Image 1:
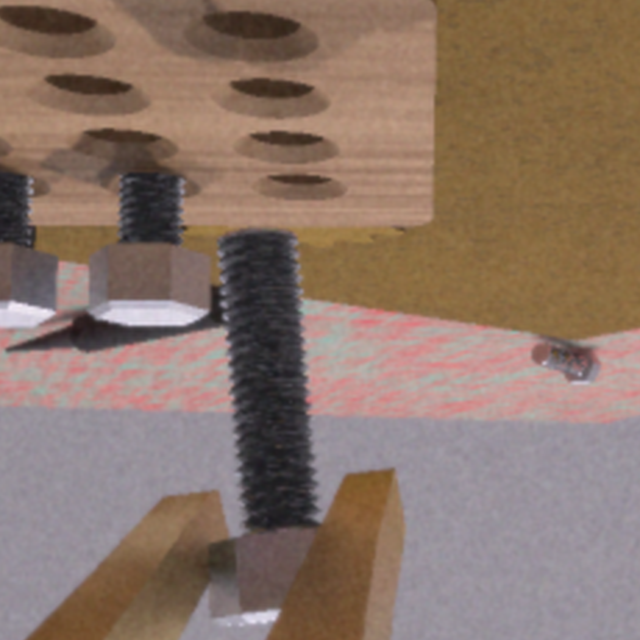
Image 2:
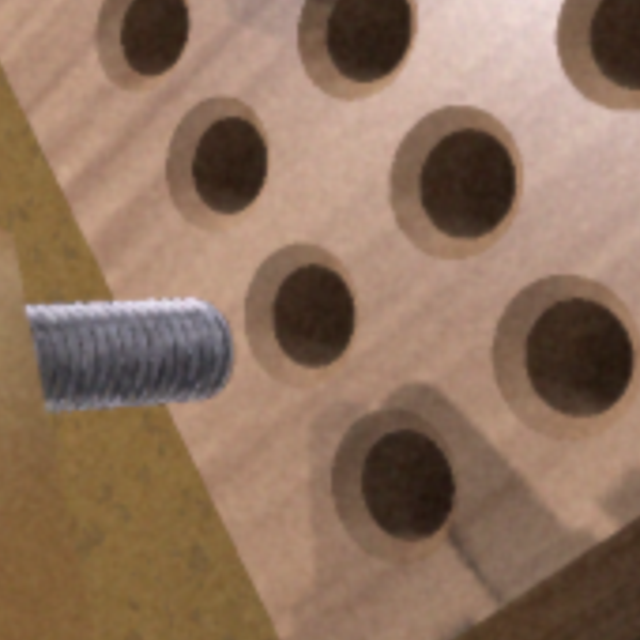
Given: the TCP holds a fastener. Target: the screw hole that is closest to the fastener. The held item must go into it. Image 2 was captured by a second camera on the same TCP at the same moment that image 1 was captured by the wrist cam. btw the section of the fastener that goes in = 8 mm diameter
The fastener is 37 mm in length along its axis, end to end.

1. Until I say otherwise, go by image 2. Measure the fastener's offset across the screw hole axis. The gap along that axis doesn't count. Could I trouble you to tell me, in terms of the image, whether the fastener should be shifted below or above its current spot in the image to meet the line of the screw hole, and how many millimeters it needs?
Above, 3.1 mm
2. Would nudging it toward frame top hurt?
No
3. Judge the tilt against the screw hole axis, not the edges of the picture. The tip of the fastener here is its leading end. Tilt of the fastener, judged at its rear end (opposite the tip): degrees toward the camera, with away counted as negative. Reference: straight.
-3.3°
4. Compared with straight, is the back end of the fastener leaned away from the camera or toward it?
Away from the camera
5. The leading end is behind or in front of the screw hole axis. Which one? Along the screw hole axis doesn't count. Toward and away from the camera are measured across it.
In front
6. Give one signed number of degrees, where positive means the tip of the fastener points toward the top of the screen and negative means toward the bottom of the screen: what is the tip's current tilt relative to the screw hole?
4.0
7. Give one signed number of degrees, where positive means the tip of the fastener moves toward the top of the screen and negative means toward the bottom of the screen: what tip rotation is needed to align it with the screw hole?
-4.0
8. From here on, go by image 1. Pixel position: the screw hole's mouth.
(271, 99)
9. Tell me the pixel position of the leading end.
(257, 237)
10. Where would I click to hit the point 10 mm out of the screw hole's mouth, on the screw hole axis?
(270, 193)
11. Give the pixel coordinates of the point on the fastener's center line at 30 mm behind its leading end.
(282, 540)
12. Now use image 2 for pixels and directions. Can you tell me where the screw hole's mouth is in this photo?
(300, 315)
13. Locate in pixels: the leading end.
(200, 349)
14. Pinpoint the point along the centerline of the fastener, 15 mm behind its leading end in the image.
(50, 358)
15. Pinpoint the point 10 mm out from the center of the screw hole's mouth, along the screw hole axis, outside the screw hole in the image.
(219, 310)
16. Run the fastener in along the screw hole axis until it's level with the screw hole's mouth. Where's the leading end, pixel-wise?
(331, 354)
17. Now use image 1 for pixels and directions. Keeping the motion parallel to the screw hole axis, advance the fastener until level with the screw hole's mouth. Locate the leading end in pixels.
(258, 84)
